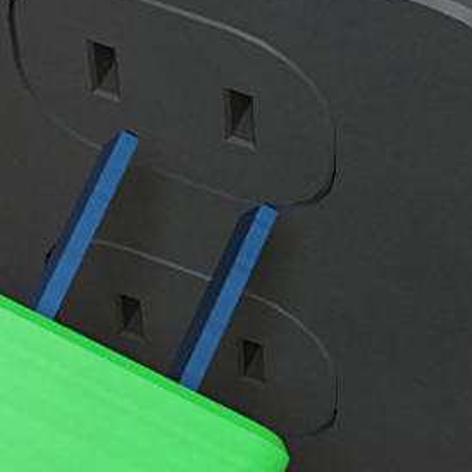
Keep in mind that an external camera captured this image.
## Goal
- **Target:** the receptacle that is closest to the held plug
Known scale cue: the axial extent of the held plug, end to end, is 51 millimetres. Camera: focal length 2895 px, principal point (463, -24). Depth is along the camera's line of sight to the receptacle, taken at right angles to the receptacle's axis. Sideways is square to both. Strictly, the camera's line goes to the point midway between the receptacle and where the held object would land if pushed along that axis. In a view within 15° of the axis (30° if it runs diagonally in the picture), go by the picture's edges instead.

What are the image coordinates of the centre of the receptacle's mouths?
(170, 94)

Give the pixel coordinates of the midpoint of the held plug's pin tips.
(192, 174)

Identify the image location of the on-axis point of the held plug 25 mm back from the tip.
(59, 455)

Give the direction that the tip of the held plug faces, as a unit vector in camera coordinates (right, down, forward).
[0.38, -0.85, 0.36]

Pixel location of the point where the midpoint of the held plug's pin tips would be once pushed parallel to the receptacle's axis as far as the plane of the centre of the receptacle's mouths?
(241, 90)

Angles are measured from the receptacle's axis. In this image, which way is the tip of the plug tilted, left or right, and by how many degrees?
Left, 5 degrees

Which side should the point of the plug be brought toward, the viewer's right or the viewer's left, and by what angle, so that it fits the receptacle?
The viewer's right, 5°

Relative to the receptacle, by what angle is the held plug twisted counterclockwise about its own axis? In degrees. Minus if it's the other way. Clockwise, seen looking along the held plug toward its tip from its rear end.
-27

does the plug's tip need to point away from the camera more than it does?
yes

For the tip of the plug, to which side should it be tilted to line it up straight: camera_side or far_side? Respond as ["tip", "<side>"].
["tip", "far_side"]

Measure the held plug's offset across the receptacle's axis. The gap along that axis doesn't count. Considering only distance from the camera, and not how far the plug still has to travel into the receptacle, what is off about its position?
It is too close to the camera

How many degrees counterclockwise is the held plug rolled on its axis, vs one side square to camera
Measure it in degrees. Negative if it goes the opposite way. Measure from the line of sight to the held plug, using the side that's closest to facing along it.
-9

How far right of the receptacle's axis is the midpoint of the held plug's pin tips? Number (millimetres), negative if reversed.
5
